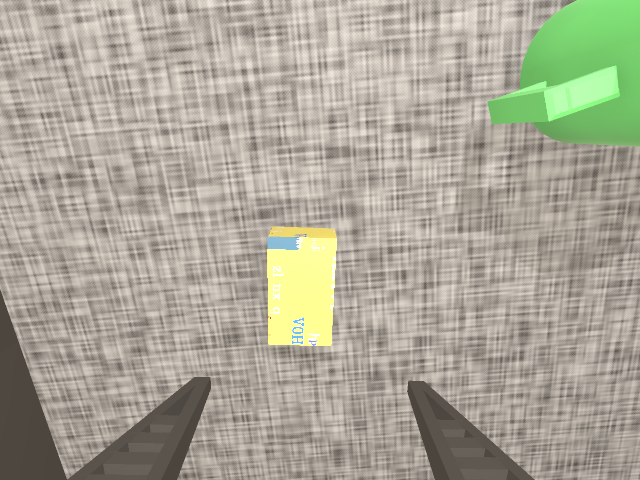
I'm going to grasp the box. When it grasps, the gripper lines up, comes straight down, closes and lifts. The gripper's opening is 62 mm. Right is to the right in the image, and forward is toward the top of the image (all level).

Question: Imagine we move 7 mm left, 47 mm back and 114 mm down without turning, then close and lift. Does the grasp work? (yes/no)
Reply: yes

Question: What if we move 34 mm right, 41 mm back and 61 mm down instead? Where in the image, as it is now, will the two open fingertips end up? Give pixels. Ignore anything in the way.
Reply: (317, 373) and (440, 375)

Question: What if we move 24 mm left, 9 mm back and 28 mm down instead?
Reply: (170, 357) and (328, 360)
